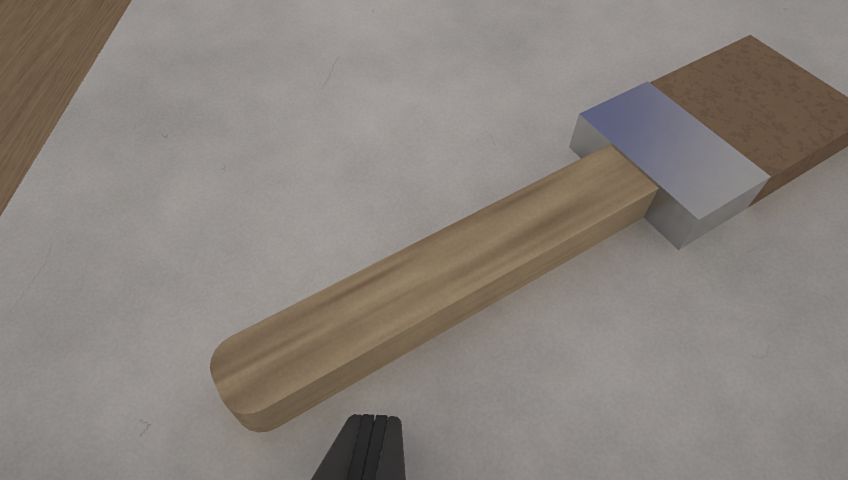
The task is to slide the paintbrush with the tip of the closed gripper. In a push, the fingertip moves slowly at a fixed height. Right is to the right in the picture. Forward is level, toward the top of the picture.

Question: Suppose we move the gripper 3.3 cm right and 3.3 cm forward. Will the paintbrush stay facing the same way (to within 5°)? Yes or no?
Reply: Yes
